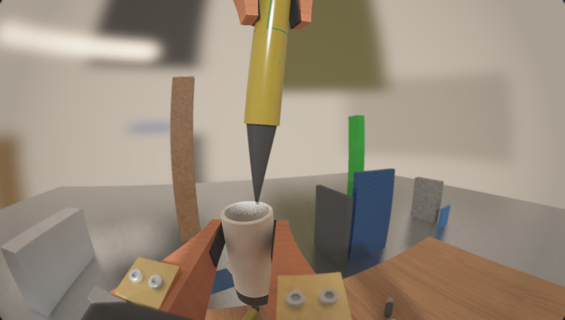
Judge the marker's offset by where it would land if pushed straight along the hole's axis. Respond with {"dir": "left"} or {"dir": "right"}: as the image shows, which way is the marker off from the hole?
{"dir": "right"}
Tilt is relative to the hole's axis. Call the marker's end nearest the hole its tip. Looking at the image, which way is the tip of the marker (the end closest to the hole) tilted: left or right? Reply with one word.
left
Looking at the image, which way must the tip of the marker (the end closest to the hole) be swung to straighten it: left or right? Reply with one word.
right
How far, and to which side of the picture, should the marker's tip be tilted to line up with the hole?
6.8° to the right
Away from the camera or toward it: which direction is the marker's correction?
Toward the camera.
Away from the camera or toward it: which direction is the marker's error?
Away from the camera.
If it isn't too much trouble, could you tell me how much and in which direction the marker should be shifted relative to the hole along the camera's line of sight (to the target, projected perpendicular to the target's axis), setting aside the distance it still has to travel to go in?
4.4 mm toward the camera
